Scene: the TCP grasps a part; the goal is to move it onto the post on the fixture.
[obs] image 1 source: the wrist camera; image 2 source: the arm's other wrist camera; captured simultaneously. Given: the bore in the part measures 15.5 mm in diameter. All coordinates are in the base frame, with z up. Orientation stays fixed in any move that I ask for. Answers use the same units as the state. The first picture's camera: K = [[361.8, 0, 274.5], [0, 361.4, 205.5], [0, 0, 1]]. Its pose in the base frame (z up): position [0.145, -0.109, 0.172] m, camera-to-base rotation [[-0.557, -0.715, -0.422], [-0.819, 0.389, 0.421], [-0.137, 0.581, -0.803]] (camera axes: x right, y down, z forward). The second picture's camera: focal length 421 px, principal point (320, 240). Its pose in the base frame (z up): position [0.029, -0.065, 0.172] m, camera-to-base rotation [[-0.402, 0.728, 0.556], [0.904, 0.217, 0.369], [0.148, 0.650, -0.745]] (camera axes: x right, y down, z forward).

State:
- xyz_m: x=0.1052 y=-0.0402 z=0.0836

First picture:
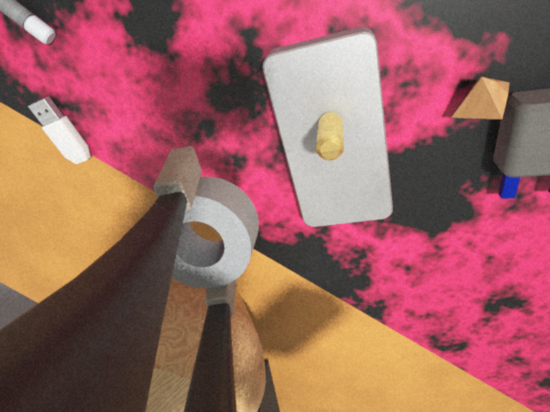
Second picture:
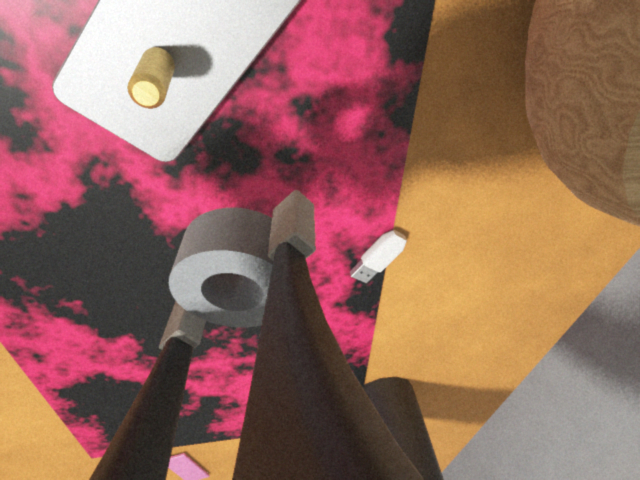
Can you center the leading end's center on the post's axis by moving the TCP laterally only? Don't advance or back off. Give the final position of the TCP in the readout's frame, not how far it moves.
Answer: x=0.0896 y=-0.0741 z=0.0836
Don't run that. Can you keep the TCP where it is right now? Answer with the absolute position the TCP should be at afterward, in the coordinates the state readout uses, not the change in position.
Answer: x=0.1052 y=-0.0402 z=0.0836
